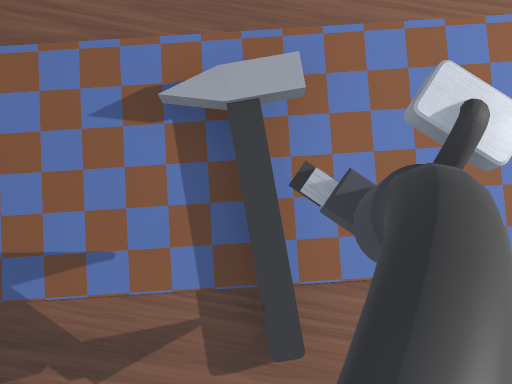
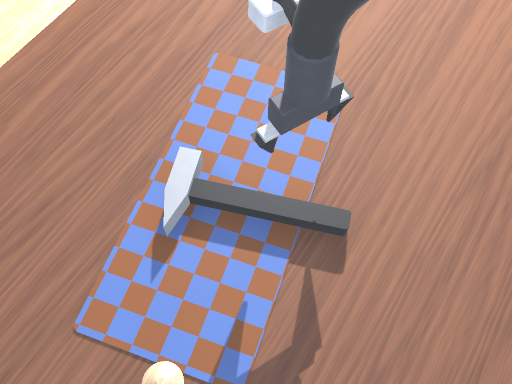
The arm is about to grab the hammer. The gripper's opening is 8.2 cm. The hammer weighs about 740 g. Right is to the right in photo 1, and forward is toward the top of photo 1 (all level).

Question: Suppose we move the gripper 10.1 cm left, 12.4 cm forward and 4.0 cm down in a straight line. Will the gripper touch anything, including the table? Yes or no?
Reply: No
